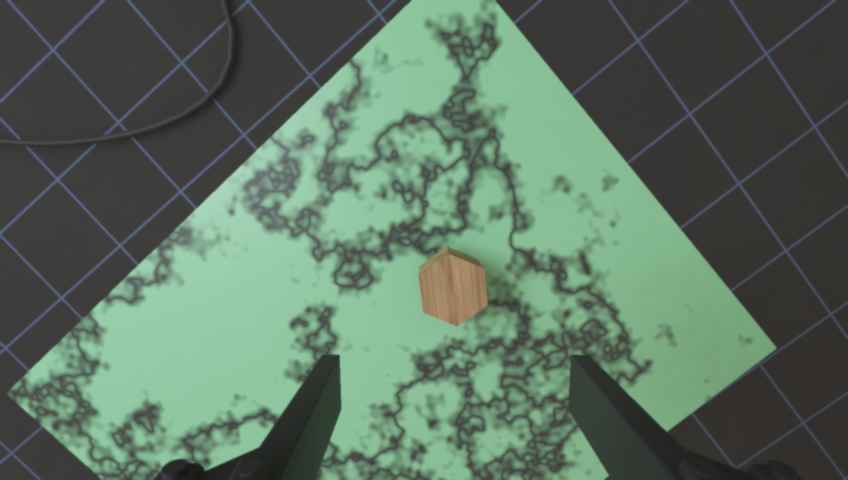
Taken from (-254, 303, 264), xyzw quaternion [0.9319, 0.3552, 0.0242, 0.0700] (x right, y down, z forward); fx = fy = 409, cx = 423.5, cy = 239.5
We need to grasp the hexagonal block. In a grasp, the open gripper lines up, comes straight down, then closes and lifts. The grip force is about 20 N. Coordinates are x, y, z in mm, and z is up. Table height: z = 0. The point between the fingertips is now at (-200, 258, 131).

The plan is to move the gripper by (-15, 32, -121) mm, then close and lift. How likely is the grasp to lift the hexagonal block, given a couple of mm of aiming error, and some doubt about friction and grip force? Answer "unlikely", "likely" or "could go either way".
unlikely
